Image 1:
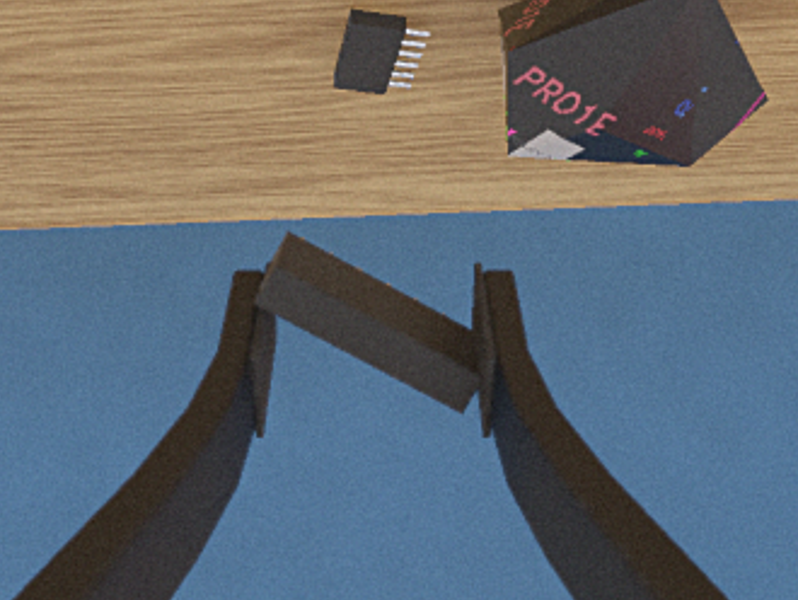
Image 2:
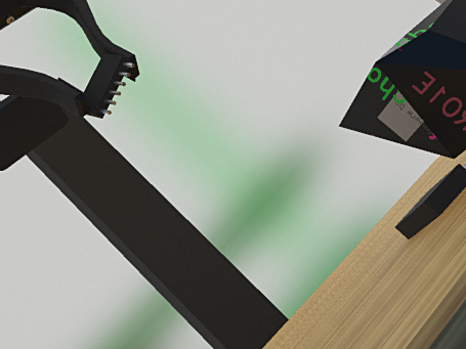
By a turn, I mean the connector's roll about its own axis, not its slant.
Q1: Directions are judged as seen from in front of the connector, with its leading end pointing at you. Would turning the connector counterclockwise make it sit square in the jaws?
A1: no
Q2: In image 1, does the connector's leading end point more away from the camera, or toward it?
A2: away
